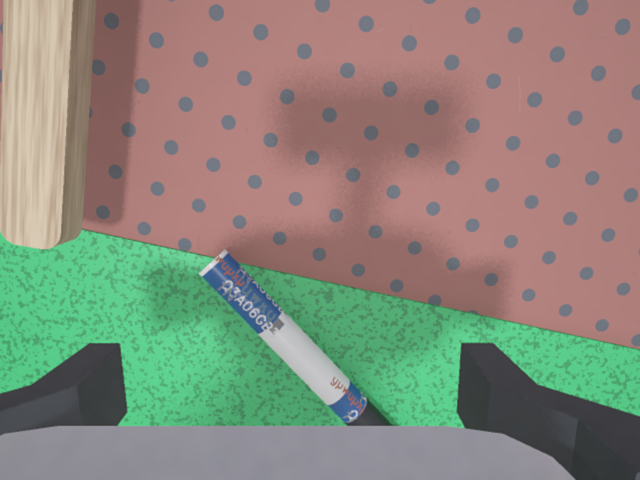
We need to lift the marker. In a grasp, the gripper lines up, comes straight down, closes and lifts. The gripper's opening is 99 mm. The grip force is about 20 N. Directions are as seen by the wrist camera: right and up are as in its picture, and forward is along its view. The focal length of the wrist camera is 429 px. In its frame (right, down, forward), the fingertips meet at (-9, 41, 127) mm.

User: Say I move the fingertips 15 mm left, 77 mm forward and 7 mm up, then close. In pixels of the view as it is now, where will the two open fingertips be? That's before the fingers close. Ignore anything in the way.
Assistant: (165, 311) and (374, 311)

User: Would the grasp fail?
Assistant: No
